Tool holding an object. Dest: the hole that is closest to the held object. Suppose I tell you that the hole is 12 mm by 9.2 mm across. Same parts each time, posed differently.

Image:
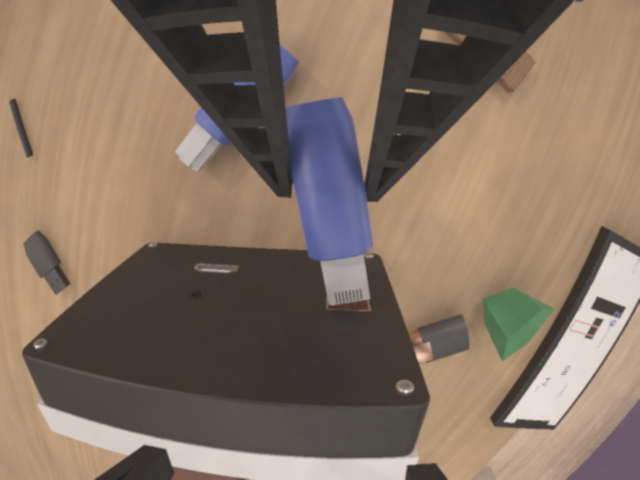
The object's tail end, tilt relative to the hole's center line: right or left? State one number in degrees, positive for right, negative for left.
-13
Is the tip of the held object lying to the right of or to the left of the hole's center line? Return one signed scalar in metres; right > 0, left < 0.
0.0002
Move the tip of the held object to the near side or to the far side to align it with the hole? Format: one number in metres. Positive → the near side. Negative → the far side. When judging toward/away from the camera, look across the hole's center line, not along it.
-0.0016
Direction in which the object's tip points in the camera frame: [0.18, 0.93, 0.32]

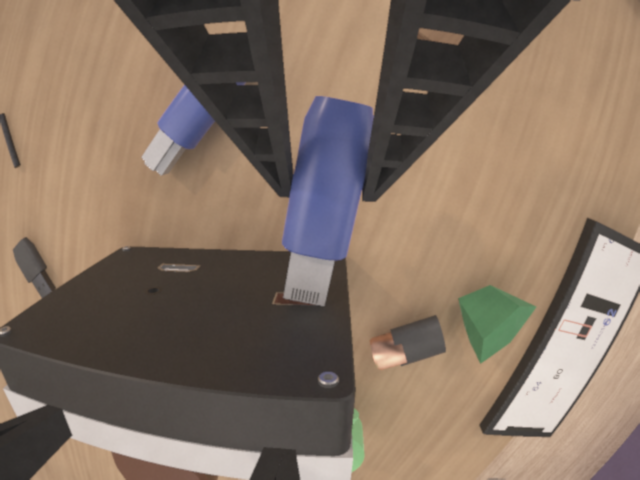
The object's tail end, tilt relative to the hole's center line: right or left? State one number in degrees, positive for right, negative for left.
10
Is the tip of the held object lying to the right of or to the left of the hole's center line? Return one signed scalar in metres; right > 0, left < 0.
0.0025
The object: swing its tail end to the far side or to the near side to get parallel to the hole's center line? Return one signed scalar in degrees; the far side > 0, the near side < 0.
1
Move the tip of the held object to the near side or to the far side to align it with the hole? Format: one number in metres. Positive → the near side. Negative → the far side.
-0.0014
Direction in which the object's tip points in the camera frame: [-0.19, 0.93, 0.30]

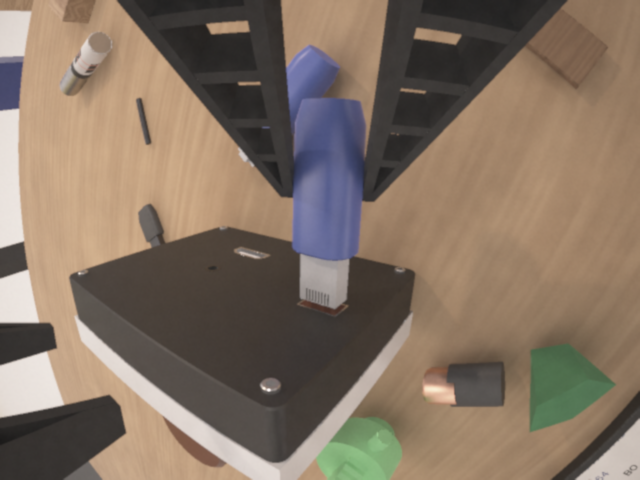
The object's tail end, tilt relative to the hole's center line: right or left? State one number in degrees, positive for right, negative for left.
0
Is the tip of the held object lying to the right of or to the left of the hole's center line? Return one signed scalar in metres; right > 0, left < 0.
0.0000
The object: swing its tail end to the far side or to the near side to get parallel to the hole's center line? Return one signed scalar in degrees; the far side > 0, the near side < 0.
0
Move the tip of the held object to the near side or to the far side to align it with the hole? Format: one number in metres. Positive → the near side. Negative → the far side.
0.0000
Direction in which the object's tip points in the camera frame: [-0.04, 0.95, 0.30]

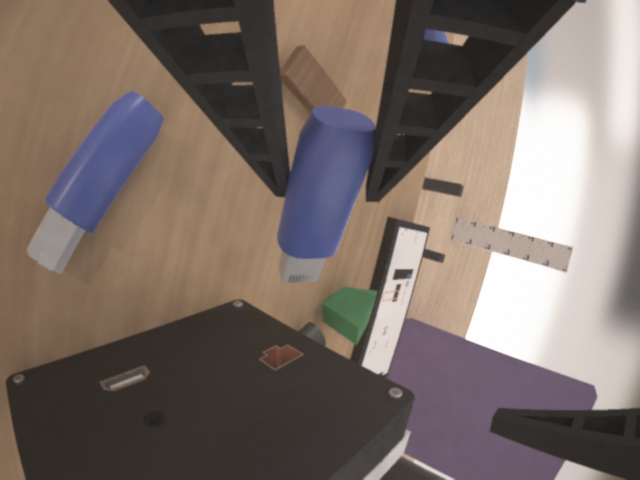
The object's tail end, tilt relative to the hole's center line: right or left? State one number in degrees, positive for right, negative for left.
9
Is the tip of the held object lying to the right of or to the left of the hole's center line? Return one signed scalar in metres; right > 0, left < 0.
0.0046
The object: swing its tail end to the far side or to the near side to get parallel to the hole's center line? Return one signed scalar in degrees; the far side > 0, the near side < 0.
26
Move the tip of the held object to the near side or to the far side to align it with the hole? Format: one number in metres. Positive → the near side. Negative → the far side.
0.0100
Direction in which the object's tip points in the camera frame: [-0.23, 0.71, 0.67]

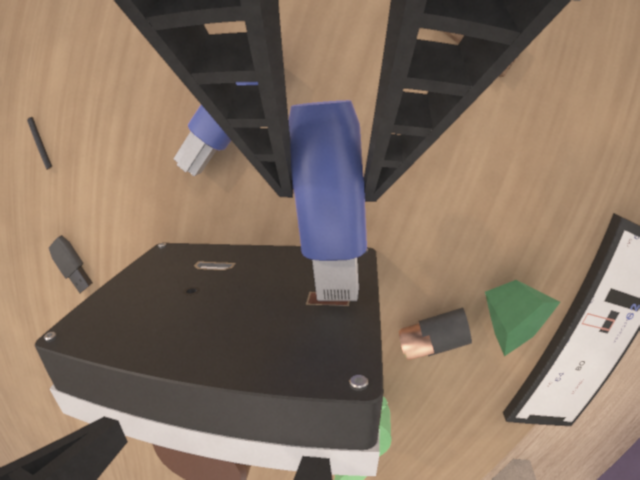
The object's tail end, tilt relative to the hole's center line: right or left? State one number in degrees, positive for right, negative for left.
-4
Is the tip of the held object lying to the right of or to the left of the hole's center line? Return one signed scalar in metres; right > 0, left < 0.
0.0030
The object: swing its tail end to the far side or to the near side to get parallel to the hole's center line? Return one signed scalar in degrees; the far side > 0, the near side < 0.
4
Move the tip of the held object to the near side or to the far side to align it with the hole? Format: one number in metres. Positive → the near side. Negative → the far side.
-0.0024
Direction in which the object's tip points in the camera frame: [0.09, 0.91, 0.41]

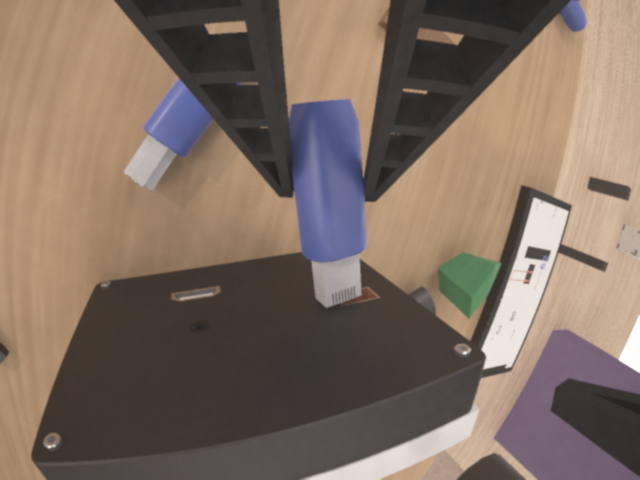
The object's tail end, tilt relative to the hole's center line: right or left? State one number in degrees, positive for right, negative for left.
-4
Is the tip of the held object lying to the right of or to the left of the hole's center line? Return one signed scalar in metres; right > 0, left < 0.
-0.0049
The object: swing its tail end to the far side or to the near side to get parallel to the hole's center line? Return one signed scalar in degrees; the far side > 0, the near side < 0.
2
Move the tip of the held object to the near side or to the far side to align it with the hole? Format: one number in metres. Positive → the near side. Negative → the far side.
-0.0032
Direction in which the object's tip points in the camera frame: [0.09, 0.93, 0.35]

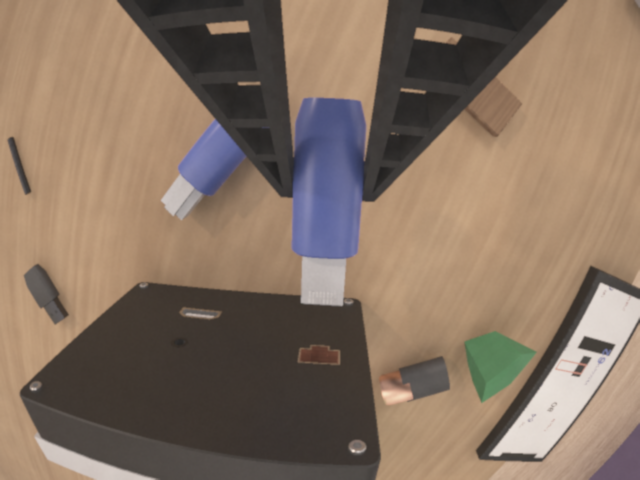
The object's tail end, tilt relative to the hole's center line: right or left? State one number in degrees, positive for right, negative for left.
0
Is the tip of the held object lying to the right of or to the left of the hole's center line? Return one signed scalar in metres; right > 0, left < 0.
0.0000
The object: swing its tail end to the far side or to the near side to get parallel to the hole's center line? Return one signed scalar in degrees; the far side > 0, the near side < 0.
0
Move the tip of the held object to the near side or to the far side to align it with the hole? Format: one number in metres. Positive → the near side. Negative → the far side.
0.0000
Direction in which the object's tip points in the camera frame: [-0.04, 0.96, 0.29]
